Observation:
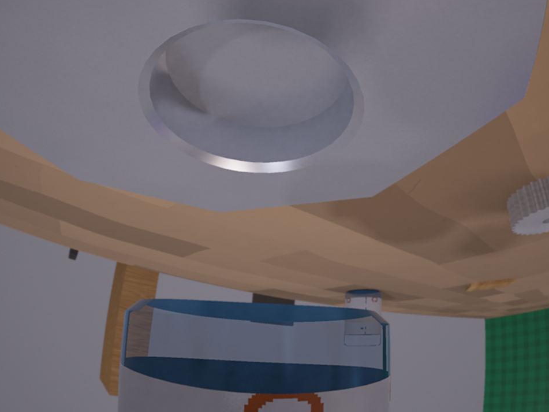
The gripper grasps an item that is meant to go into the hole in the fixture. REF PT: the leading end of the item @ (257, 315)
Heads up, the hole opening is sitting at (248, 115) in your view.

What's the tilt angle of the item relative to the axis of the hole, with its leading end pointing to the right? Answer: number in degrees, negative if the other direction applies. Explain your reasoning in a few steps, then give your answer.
Leading end at (257, 315)
10 mm back along its center line: (255, 371)
If it were straight, that would be at (252, 371)
The difference has a component of 2.3 px to the right
At about 5.9 px/mm, that's 2.3 / 5.9 = 0.4 mm
Its rear end leans asin(0.4 / 10) = 2° that way, so its leading end points to the left
Final answer: -2
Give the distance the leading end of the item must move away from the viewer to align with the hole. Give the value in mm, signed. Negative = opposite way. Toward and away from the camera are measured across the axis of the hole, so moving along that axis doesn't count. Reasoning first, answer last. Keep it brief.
Leading end at (257, 315), hole at (248, 115)
Gap along the axis ≈ 40.5 mm
Pushed straight in, it lands at (274, 124)
Its miss has a component of 6.0 px away from the viewer
Scale that way ≈ 2.84 px/mm
Offset = 6.0 / 2.84 = 2.1 mm
Final answer: -2.1
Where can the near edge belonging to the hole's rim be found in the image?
(254, 30)
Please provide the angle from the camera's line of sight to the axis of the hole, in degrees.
51°
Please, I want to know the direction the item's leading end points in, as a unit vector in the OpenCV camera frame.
[0.04, -0.91, 0.41]
